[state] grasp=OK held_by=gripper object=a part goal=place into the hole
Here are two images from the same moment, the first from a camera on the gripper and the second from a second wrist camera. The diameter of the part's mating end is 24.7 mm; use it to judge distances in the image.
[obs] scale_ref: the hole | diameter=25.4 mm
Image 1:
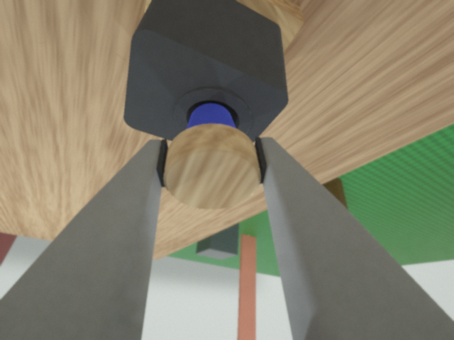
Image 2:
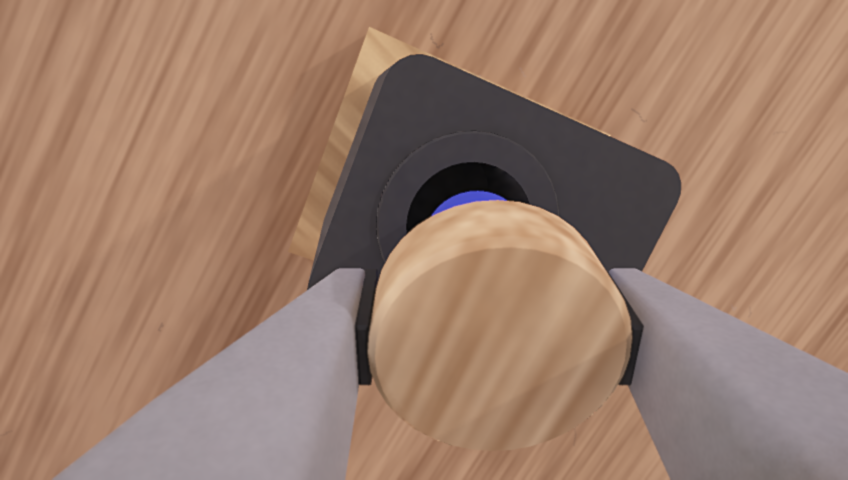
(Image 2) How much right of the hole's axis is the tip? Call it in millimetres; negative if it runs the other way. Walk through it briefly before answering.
Tip at [474, 237], hole at [470, 226]
Gap along the axis ≈ 2.2 mm
Pushed straight in, it lands at [472, 235]
Its miss has a component of 2.8 px right
Scale that way ≈ 4.95 px/mm
Offset = 2.8 / 4.95 = 0.6 mm
=> 0.6
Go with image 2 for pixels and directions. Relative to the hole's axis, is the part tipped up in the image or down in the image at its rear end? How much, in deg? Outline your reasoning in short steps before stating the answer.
Tip at [474, 237]
30 mm back along its center line: [493, 326]
If it were straight, that would be at [521, 294]
The difference has a component of 33.4 px down in the image
At about 6.55 px/mm, that's 33.4 / 6.55 = 5.1 mm
Its rear end leans asin(5.1 / 30) = 10° that way, so its tip points up in the image
=> Down, 10°
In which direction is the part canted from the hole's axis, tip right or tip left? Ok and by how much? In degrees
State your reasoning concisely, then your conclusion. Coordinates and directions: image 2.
Tip at [474, 237]
30 mm back along its center line: [493, 326]
If it were straight, that would be at [521, 294]
The difference has a component of 25.5 px left
At about 6.88 px/mm, that's 25.5 / 6.88 = 3.7 mm
Its rear end leans asin(3.7 / 30) = 7° that way, so its tip points right
=> Right, 7°
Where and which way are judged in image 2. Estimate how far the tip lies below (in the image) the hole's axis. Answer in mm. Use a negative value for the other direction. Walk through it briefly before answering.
Tip at [474, 237], hole at [470, 226]
Gap along the axis ≈ 2.2 mm
Pushed straight in, it lands at [472, 235]
Its miss has a component of 8.9 px down in the image
Scale that way ≈ 4.89 px/mm
Offset = 8.9 / 4.89 = 1.8 mm
=> 1.8
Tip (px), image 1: [211, 121]
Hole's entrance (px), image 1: [212, 121]
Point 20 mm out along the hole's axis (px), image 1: [208, 155]
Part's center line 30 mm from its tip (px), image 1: [212, 169]
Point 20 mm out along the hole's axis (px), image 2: [495, 256]
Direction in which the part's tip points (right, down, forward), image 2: [0.00, -0.43, 0.90]
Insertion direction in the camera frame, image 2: [-0.13, -0.27, 0.96]
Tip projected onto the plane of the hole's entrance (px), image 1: [211, 118]
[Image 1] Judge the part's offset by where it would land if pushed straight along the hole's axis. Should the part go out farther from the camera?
Yes
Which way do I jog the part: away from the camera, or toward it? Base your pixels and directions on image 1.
away
